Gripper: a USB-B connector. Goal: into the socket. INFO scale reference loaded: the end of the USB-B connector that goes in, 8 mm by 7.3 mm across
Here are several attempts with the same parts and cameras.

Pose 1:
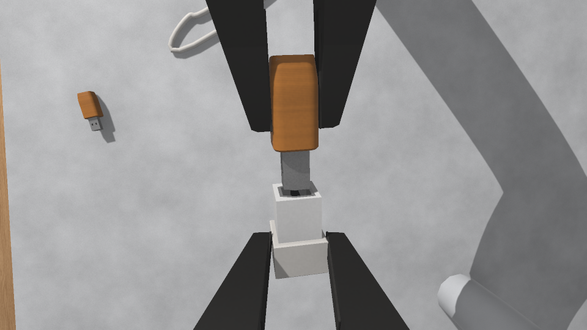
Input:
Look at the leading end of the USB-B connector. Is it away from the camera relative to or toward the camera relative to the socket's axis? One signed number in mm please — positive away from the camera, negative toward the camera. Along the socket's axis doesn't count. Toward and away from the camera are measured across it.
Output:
0.0

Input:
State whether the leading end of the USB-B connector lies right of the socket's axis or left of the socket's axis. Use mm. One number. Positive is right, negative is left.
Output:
0.0
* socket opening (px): (295, 190)
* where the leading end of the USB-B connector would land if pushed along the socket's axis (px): (295, 190)
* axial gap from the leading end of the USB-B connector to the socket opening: 1.4 mm

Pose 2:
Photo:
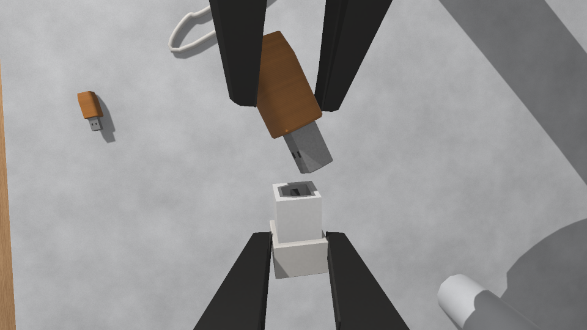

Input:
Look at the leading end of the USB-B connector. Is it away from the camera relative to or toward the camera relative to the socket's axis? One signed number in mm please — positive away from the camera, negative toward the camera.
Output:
-2.8

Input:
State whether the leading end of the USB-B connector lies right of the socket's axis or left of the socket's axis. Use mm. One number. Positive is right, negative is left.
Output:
6.0
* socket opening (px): (295, 190)
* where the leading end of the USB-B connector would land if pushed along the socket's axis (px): (316, 193)
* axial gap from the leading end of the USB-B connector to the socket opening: 7.8 mm
